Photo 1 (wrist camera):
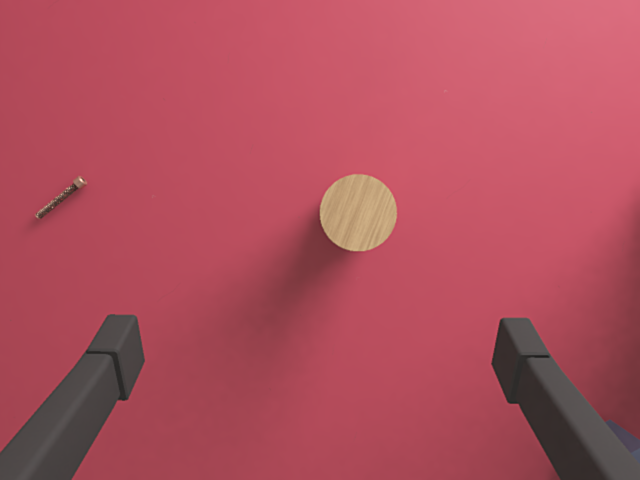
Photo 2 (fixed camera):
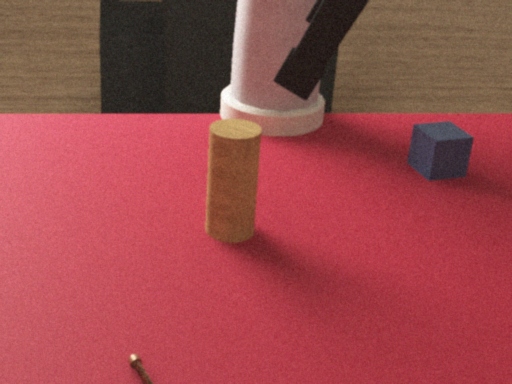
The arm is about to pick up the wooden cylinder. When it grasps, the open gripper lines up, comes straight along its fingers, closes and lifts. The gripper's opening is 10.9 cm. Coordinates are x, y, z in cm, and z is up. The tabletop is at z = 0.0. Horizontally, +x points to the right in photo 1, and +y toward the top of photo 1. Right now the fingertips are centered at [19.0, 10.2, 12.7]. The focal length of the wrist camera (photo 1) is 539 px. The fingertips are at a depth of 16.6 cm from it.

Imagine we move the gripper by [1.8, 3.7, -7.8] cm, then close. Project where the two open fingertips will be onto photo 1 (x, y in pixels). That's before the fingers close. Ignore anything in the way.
[238, 219] and [480, 221]

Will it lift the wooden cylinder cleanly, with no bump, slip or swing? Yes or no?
Yes
